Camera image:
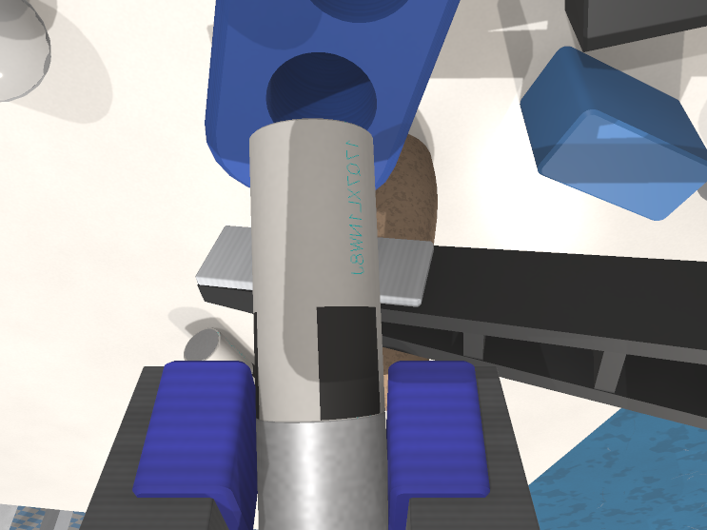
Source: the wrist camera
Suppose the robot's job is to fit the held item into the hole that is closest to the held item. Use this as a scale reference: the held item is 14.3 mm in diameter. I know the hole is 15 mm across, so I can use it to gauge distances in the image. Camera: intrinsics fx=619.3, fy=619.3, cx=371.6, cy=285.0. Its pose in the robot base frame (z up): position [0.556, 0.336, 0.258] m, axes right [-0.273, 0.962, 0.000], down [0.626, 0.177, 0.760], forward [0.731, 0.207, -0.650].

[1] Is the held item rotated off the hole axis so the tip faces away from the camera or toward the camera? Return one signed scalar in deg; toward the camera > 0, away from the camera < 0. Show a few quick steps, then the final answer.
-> If it were straight, the held item would be seen about 36° from end-on
It's seen about 71° from end-on
Its back end leans 71 - 36 = 35° away from the camera, so its tip points toward the camera
Answer: 35

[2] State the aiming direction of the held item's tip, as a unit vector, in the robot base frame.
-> [-0.54, -0.20, -0.82]

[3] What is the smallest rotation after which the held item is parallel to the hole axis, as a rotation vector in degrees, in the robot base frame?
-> [12, -33, 0]

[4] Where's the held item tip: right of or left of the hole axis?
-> left

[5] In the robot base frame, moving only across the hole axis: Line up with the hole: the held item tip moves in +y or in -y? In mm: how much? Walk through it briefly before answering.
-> Move right ≈ 0.8 mm, along [-0.13, 0.99, 0.00]
Move away from the camera ≈ 3.9 mm, along [0.99, 0.13, 0.00]
y: 0.8 × 0.99 + 3.9 × 0.13 = 1.3 mm
Answer: +y, 1.3 mm

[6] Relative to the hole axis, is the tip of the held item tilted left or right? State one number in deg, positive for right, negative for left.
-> -7

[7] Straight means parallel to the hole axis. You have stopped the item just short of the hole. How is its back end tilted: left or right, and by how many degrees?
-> Right, 7°

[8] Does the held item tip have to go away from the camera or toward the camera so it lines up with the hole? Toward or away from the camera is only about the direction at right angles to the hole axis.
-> away

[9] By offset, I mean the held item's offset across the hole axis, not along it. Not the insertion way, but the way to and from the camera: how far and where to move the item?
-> 3.9 mm farther from the camera

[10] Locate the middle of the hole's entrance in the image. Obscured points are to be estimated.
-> (321, 103)

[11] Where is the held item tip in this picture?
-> (311, 138)

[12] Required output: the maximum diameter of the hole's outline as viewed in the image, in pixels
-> 111 px

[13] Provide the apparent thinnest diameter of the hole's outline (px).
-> 95 px

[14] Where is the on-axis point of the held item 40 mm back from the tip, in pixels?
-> (323, 492)

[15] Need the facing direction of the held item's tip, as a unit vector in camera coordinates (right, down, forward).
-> [-0.04, -0.99, 0.10]

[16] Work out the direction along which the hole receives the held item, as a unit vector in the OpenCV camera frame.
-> [0.00, -0.76, 0.65]

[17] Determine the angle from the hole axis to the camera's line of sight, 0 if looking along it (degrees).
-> 33°

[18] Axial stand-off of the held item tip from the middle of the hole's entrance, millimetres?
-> 13.2 mm

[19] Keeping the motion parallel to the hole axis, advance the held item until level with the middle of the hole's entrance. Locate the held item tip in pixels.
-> (317, 77)
